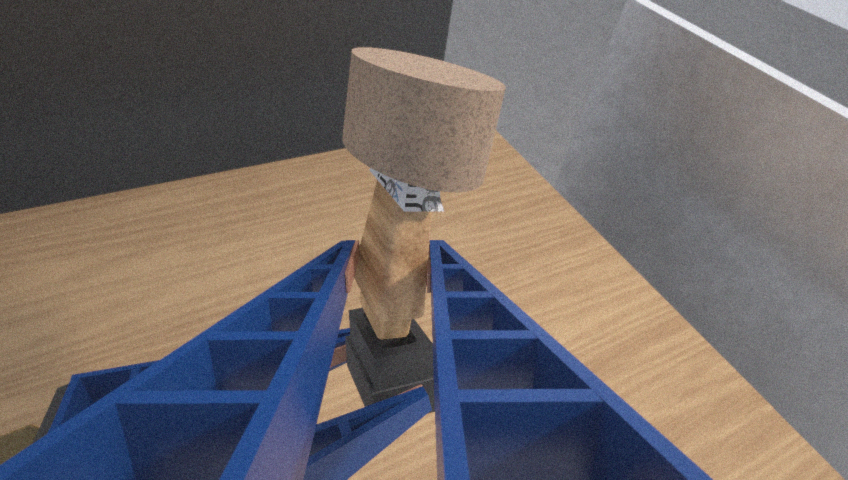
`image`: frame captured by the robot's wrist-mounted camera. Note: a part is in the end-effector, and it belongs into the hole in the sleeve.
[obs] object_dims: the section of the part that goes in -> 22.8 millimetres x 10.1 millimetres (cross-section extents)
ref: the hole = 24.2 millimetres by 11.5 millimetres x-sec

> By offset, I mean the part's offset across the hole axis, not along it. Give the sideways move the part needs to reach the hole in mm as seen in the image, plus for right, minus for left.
+1.9 mm
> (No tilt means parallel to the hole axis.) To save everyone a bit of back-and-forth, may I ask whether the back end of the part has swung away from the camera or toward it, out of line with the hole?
Toward
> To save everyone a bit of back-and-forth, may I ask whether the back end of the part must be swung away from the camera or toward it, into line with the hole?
Away
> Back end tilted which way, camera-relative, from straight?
Toward the camera.
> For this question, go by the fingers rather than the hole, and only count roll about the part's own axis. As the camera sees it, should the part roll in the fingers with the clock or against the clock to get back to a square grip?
with the clock
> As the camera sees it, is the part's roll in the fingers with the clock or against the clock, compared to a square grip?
against the clock
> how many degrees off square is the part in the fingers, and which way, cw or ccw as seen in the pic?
22.1° ccw
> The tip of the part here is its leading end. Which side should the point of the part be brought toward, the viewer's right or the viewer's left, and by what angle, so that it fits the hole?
The viewer's right, 9.6°
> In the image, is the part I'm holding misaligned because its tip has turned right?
No
